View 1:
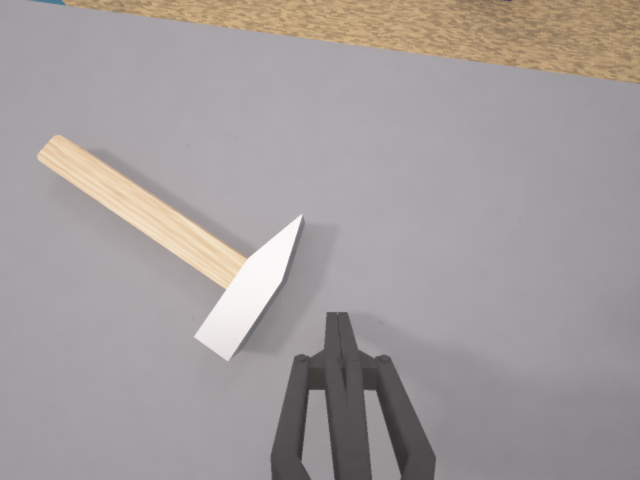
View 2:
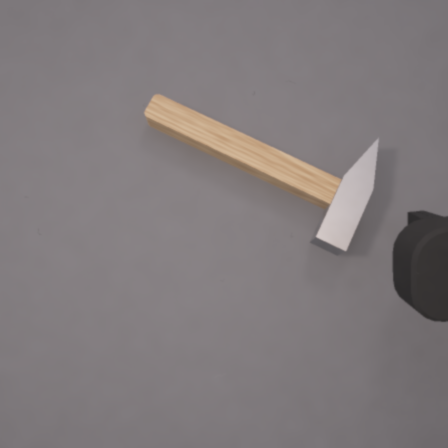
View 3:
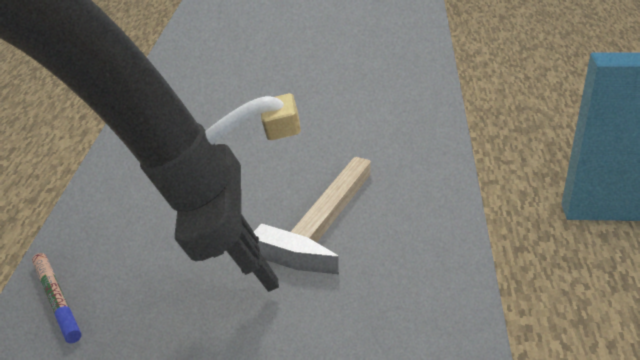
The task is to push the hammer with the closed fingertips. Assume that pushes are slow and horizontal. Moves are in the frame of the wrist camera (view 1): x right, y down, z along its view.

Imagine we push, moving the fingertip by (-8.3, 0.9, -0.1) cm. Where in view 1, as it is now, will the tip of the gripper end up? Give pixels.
(214, 334)

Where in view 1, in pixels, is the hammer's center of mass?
(243, 282)

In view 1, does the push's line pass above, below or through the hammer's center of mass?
Below it

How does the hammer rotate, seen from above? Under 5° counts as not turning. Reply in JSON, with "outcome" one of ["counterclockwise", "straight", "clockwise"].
{"outcome": "clockwise"}

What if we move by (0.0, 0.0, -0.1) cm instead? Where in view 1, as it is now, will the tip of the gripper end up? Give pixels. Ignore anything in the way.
(337, 321)

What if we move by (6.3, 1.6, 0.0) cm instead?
(429, 344)

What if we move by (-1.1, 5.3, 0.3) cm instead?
(320, 395)
